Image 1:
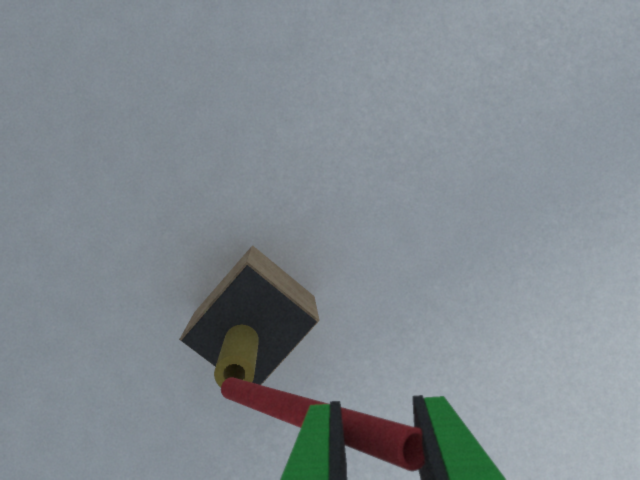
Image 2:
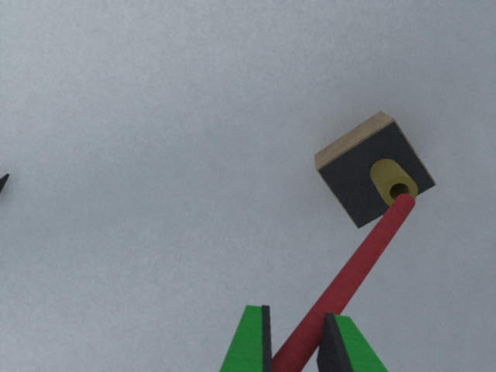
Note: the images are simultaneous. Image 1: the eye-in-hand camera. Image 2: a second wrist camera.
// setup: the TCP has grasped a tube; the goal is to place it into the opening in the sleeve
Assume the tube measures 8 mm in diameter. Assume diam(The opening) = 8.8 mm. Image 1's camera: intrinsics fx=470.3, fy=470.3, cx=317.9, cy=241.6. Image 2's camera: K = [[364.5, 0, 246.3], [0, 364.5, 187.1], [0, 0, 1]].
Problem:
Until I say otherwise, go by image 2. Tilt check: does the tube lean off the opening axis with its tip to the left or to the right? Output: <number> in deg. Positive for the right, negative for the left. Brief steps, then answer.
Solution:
Tip at (405, 201)
50 mm back along its center line: (358, 266)
If it were straight, that would be at (446, 256)
The difference has a component of 78.1 px to the left
At about 3.14 px/mm, that's 78.1 / 3.14 = 24.9 mm
Its rear end leans asin(24.9 / 50) = 30° that way, so its tip points to the right
Final answer: +30
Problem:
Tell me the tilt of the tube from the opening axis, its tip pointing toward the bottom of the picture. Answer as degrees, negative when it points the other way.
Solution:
-12
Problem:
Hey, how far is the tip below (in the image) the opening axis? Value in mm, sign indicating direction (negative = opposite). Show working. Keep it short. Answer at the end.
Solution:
Tip at (405, 201), opening at (399, 192)
Gap along the axis ≈ 12.1 mm
Pushed straight in, it lands at (399, 192)
Its miss has a component of 0.6 px toward the bottom of the picture
Scale that way ≈ 2.01 px/mm
Offset = 0.6 / 2.01 = 0.3 mm
Final answer: +0.3
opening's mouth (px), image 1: (234, 374)
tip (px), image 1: (230, 388)
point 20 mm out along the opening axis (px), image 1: (228, 399)
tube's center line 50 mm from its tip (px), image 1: (290, 408)
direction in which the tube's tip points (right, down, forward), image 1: [-0.50, 0.15, 0.85]
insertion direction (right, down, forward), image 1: [-0.07, -0.19, 0.98]
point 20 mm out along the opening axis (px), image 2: (410, 207)
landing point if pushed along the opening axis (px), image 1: (234, 373)
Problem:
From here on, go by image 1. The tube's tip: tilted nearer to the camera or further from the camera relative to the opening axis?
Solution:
further
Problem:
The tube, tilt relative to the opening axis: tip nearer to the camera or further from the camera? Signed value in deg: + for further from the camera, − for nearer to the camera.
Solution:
+26
